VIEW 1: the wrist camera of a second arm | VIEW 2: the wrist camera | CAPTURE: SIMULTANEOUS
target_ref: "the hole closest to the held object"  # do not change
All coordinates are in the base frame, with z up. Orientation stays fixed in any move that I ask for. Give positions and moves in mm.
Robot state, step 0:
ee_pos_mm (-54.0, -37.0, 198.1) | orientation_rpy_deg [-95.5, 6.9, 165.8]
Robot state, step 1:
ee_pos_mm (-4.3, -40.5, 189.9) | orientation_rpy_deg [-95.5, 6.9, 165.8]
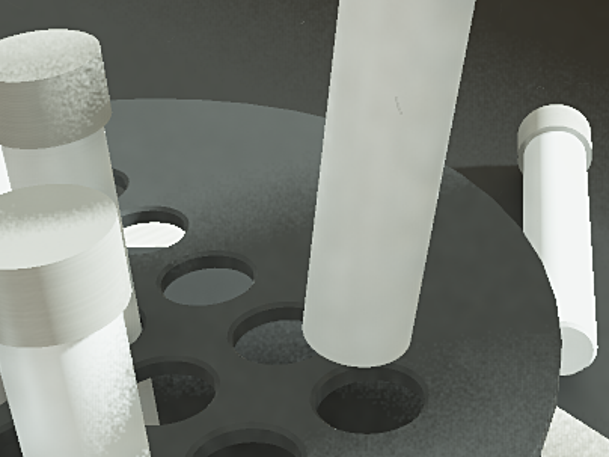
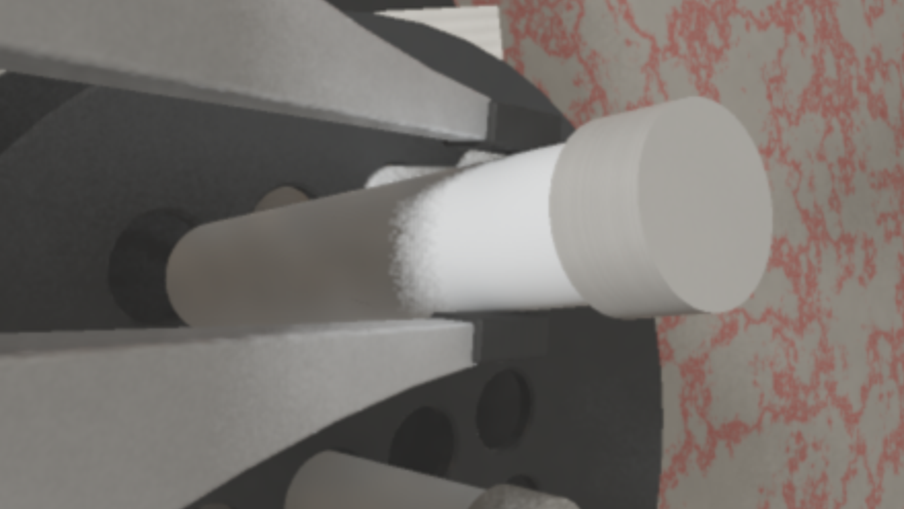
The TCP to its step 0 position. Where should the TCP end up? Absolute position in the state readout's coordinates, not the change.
(-54.0, -37.0, 198.1)
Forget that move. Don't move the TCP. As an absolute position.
(-4.3, -40.5, 189.9)
